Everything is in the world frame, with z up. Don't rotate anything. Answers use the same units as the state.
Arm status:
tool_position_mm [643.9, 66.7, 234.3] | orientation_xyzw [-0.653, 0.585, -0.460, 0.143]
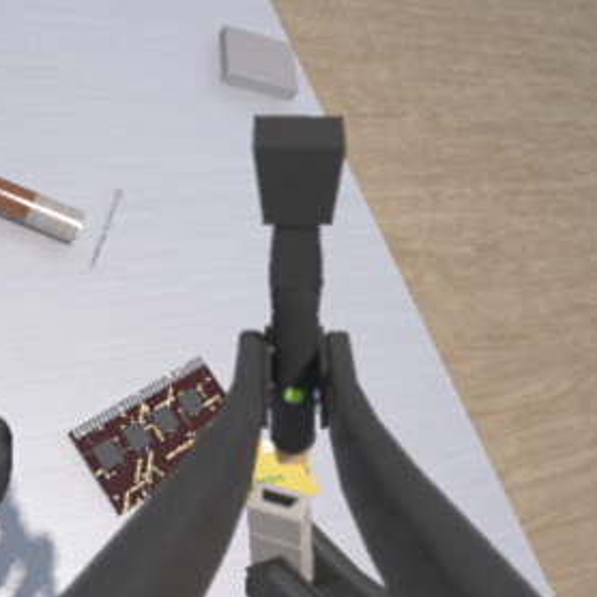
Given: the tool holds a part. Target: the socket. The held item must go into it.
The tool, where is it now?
[643.9, 66.7, 234.3]
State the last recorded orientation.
[-0.653, 0.585, -0.460, 0.143]
